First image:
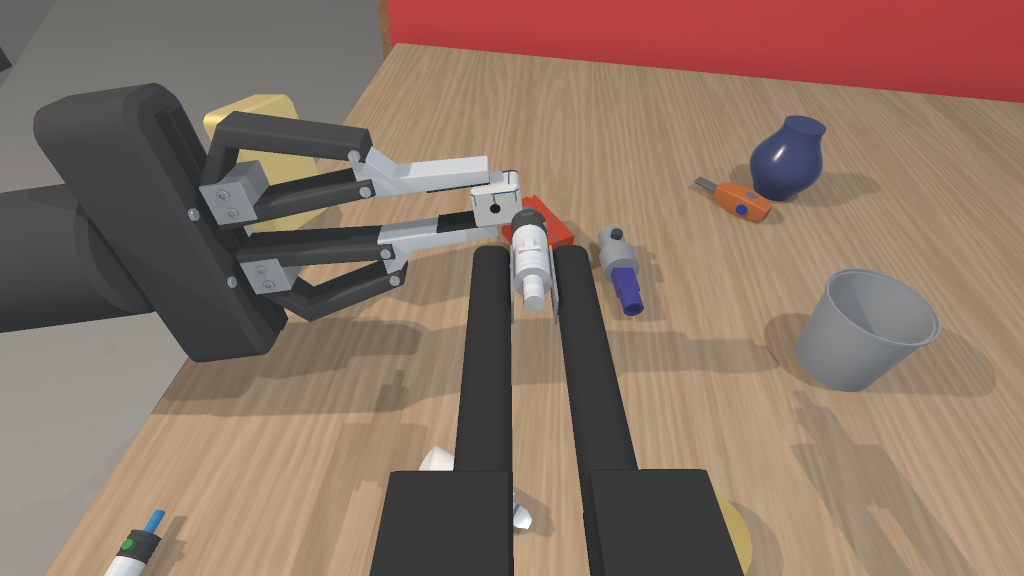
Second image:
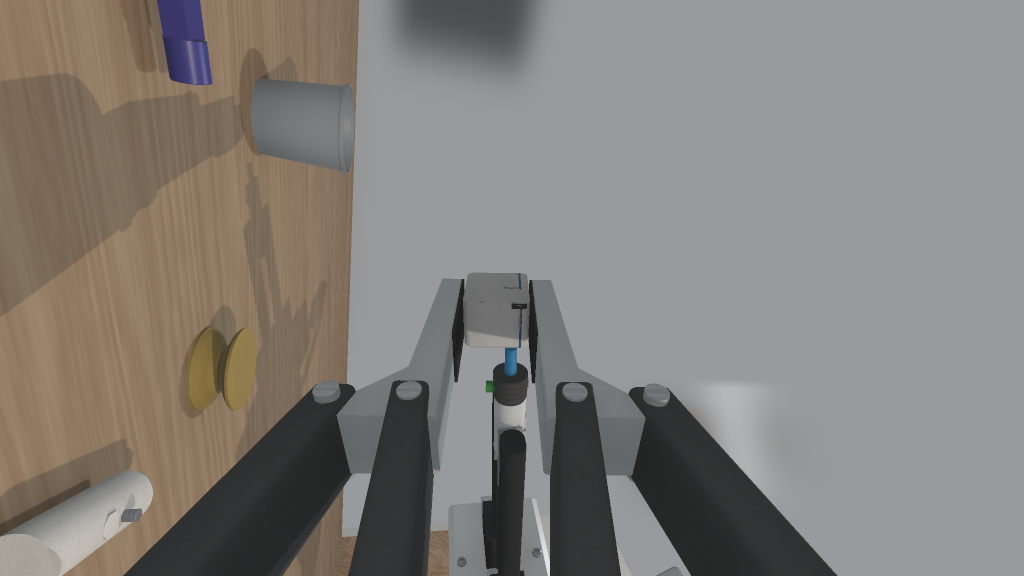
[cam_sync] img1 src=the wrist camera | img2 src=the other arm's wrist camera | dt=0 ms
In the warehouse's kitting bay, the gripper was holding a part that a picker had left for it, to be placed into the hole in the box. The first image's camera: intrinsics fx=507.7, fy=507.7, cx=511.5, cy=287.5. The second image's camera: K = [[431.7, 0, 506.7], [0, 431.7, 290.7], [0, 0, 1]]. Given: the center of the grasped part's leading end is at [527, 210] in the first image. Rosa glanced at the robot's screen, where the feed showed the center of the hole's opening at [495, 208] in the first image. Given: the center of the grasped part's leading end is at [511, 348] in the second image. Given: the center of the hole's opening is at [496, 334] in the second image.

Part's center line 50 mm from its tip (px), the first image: [532, 287]
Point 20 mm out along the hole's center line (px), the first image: [494, 233]
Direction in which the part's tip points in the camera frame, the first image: [-0.01, -0.60, 0.80]
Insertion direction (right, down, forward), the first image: [-0.01, -0.60, 0.80]
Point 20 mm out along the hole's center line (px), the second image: [496, 385]
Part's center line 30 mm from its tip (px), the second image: [509, 412]
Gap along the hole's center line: 1.43 cm
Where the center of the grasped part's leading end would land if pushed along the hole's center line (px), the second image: [511, 312]
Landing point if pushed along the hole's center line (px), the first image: [526, 194]
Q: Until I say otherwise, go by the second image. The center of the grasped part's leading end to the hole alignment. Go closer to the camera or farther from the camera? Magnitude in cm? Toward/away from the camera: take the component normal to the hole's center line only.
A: Closer, 1.36 cm
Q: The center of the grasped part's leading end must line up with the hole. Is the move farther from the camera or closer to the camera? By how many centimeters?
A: Closer, 1.36 cm
